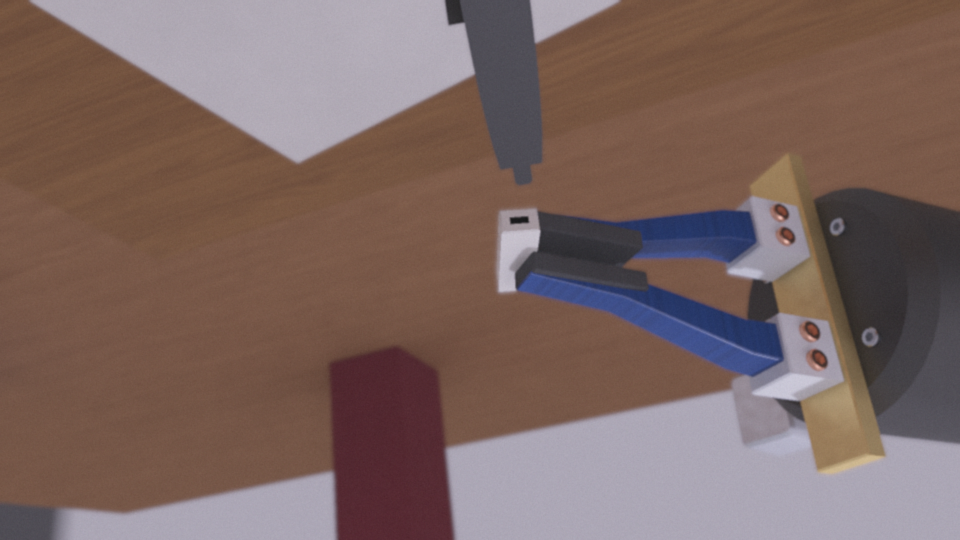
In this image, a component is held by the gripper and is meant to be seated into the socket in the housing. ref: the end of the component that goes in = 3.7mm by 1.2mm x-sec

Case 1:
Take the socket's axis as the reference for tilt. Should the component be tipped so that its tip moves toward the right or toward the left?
Its tip should move toward the left.

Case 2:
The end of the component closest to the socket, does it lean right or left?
It leans right.

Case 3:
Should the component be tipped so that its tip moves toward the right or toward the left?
Its tip should move toward the left.

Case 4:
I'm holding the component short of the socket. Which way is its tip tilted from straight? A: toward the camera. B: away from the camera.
A

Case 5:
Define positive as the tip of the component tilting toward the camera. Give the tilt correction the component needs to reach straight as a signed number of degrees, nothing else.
-3

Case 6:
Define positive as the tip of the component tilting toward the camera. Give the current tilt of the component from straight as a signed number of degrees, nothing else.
3

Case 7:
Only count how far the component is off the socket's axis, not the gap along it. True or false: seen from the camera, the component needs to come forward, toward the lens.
False

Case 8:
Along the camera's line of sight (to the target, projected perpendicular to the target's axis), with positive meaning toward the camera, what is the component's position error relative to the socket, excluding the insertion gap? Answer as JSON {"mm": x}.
{"mm": 1.5}

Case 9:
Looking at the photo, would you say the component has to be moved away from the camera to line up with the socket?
Yes
